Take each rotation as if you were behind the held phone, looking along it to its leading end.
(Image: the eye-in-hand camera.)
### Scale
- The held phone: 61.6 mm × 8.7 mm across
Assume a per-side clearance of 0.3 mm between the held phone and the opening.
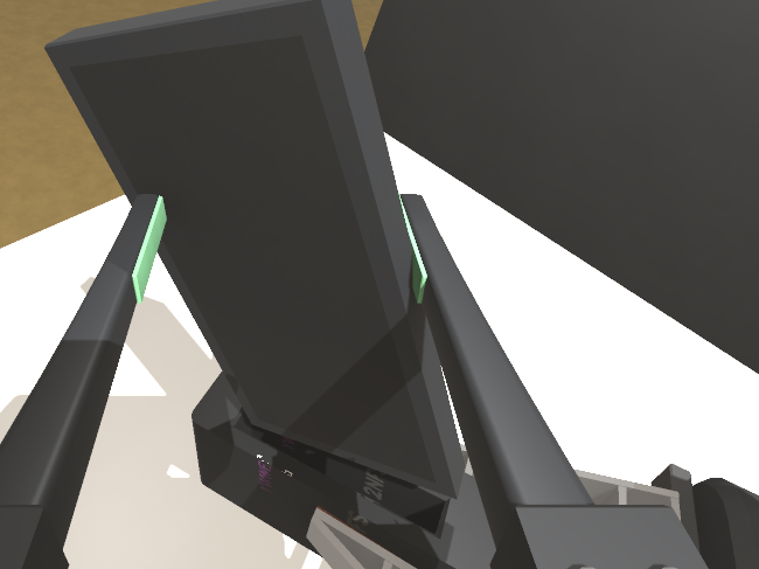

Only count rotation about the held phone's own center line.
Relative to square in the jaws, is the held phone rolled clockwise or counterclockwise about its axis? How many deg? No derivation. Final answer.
Clockwise, 29°
